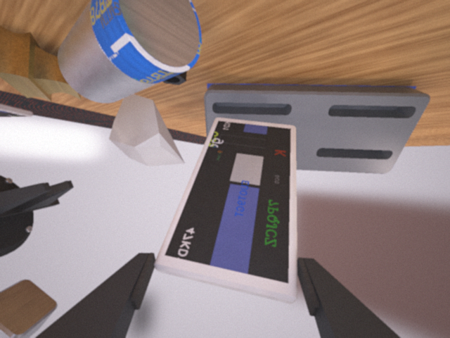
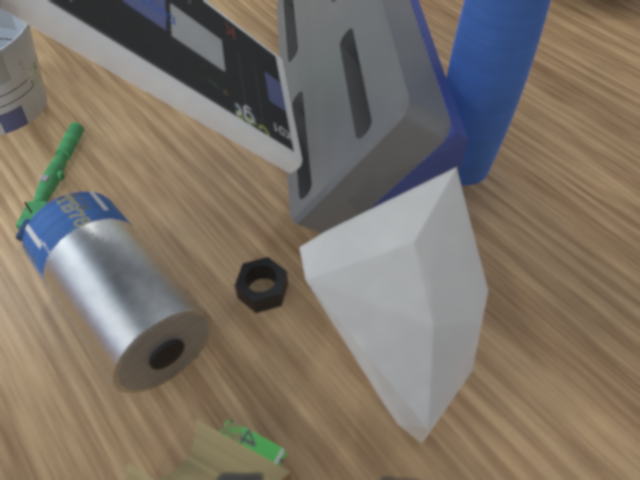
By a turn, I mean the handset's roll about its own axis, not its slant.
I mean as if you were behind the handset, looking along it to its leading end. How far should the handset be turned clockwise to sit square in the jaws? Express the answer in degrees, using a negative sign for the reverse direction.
2

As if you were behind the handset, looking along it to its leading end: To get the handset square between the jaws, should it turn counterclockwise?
No

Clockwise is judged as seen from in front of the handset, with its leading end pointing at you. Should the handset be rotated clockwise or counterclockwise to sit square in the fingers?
Counterclockwise

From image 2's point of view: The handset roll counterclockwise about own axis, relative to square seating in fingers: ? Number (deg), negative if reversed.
2
